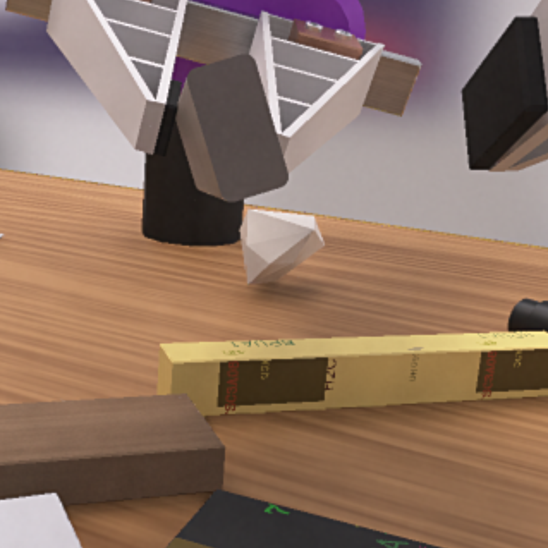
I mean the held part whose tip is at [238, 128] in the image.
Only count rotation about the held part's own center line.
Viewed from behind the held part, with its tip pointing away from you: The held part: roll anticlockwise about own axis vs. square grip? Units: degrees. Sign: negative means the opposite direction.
-31

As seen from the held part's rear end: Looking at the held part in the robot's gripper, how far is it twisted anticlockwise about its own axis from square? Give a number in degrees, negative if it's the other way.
-31

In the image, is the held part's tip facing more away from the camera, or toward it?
Toward

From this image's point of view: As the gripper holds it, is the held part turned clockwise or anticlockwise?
Anticlockwise
